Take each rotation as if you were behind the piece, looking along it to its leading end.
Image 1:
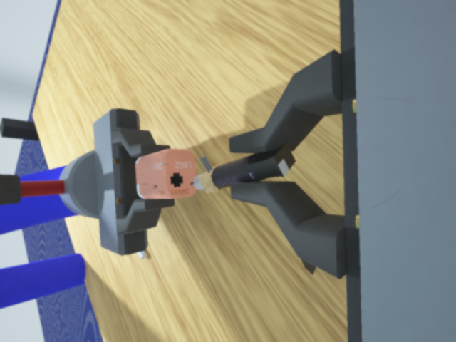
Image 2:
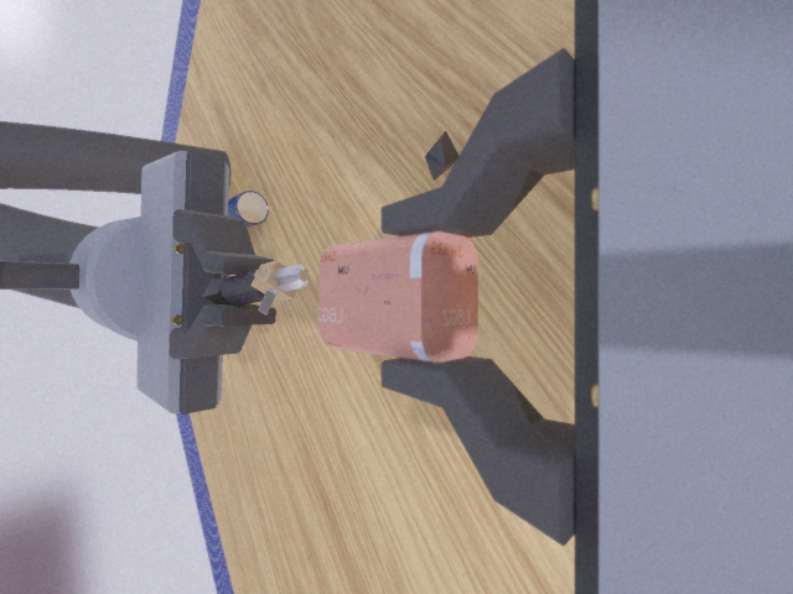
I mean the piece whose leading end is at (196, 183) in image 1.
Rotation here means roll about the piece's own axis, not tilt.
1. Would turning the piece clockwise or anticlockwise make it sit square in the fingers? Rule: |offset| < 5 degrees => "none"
clockwise
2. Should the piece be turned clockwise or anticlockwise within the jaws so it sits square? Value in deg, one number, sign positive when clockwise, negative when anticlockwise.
30
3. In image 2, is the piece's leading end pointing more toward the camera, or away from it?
toward
